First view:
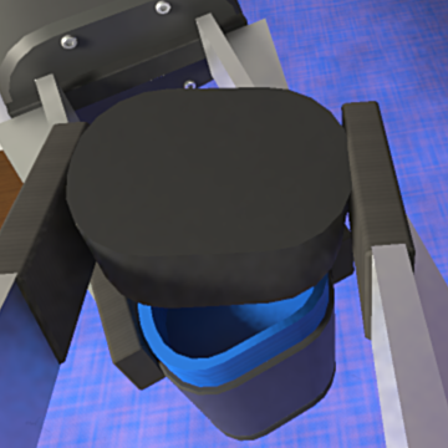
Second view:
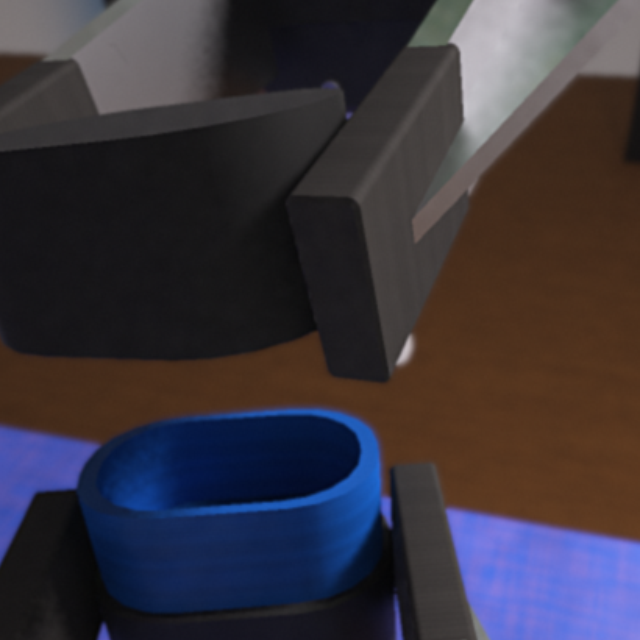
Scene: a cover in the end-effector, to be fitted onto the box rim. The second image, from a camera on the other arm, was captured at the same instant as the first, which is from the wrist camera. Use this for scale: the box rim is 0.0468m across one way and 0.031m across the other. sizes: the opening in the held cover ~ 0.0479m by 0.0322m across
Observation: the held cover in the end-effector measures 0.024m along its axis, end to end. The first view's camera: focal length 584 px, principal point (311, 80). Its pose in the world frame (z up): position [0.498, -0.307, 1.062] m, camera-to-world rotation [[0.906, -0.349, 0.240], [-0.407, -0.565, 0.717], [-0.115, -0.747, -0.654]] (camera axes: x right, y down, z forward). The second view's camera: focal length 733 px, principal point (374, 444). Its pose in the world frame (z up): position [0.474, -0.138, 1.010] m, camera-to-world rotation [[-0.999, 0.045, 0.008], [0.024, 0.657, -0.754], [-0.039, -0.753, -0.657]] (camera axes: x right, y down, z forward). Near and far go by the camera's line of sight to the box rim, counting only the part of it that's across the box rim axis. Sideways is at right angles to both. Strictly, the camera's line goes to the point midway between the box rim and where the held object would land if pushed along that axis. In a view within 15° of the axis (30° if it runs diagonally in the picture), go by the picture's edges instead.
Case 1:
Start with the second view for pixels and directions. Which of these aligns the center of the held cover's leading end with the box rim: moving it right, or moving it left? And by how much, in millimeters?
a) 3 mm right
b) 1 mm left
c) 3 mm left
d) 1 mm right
a

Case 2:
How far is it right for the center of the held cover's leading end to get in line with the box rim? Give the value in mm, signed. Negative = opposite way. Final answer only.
3

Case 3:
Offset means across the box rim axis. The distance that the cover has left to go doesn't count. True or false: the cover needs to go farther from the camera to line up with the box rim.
True

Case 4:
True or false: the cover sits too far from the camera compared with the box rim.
False

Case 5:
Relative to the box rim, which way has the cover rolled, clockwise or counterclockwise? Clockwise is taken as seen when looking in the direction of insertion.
Clockwise

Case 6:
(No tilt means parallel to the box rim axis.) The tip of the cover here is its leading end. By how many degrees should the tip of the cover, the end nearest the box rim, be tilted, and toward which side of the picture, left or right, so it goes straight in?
5° to the left

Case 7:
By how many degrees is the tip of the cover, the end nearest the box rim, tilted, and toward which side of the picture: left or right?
5° to the right
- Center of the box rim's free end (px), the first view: (234, 282)
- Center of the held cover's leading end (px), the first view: (222, 222)
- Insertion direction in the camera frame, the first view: [0.03, 0.62, 0.78]
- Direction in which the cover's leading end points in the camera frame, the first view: [-0.05, 0.65, 0.76]
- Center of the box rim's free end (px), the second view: (231, 457)
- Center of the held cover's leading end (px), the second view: (186, 305)
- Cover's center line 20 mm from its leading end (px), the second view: (144, 152)
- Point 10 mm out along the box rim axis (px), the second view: (222, 400)
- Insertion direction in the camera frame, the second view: [0.04, 0.87, 0.50]
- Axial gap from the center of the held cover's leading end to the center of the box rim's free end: 26 mm
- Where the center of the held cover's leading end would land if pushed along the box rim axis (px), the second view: (214, 467)
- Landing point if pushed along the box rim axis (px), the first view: (238, 267)

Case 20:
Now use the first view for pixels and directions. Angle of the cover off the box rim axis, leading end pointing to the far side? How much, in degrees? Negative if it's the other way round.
0
